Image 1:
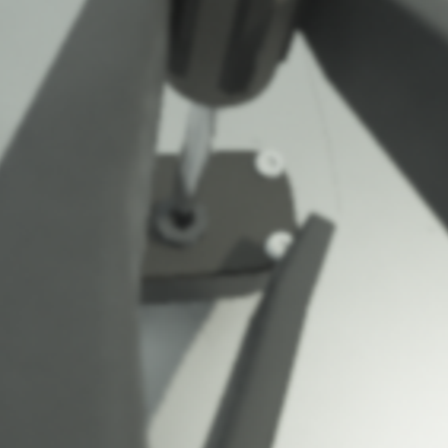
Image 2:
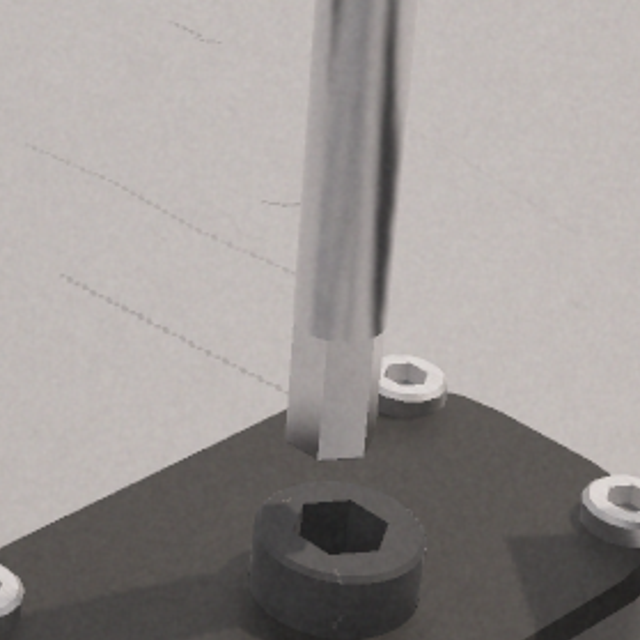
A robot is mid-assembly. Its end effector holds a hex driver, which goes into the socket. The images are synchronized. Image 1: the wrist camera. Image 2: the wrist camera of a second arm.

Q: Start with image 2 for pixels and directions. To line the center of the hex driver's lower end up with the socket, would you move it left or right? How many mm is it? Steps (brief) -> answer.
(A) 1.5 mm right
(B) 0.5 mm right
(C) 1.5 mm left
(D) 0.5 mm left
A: Tip at [329, 441], socket at [340, 527]
Gap along the axis ≈ 6.4 mm
Pushed straight in, it lands at [320, 514]
Its miss has a component of 21.8 px left
Scale that way ≈ 14.49 px/mm
Offset = 21.8 / 14.49 = 1.5 mm
=> A
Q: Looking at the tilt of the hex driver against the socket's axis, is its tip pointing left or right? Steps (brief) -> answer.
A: Tip at [329, 441]
20 mm back along its center line: [350, 187]
If it were straight, that would be at [361, 191]
The difference has a component of 11.6 px left
At about 15.76 px/mm, that's 11.6 / 15.76 = 0.7 mm
Its back end leans asin(0.7 / 20) = 2° that way, so its tip points right
=> right
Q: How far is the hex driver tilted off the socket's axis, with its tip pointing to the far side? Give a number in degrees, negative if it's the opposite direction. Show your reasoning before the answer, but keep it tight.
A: Tip at [329, 441]
20 mm back along its center line: [350, 187]
If it were straight, that would be at [361, 191]
The difference has a component of 3.4 px to the far side
At about 7.13 px/mm, that's 3.4 / 7.13 = 0.5 mm
Its back end leans asin(0.5 / 20) = 1° that way, so its tip points to the near side
=> -1
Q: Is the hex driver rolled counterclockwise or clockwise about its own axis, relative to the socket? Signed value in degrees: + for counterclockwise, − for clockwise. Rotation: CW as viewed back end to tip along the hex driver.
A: -3
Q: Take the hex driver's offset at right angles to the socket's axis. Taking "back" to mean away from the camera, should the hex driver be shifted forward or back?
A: forward
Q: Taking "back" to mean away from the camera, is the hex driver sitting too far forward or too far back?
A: too far back
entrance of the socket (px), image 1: [181, 217]
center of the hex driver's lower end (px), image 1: [183, 200]
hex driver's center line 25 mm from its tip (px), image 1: [194, 153]
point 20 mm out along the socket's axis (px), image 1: [190, 187]
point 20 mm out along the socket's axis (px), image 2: [373, 286]
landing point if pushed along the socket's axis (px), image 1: [181, 209]
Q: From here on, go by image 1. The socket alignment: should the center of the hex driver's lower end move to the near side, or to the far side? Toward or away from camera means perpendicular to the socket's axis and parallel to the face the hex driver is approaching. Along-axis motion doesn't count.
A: near side
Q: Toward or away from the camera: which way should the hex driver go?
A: Toward the camera
